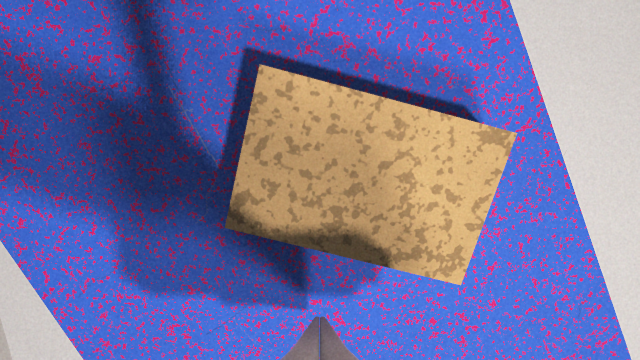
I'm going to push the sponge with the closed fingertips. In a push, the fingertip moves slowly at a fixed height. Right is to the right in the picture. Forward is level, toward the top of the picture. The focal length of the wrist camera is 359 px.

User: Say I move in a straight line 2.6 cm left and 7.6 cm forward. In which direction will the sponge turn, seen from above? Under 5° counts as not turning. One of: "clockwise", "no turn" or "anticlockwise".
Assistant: clockwise

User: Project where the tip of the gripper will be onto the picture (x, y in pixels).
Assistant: (251, 155)
